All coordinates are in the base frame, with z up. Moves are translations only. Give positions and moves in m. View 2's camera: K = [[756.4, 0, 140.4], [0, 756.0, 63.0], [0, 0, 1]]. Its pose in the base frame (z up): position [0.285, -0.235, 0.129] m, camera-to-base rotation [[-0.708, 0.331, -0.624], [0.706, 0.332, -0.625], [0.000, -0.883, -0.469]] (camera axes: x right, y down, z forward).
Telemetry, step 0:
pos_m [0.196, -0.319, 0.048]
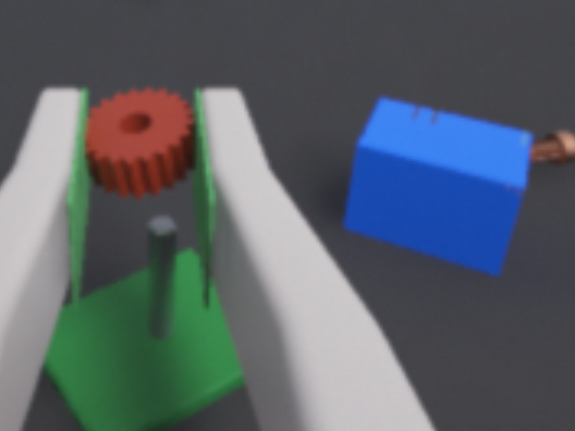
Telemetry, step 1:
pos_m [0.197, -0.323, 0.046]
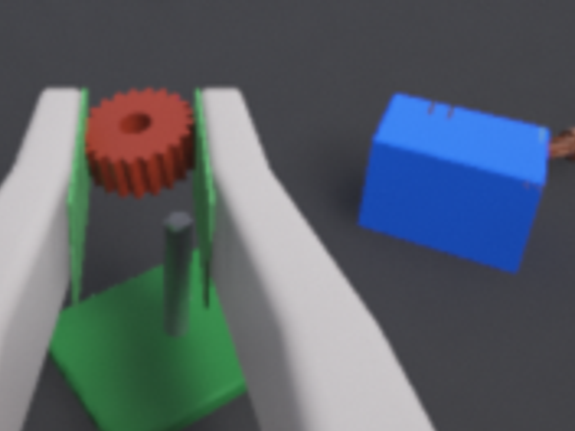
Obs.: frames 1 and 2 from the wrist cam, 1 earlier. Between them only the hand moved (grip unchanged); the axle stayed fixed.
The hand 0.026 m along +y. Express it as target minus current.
[0.000, 0.026, 0.000]
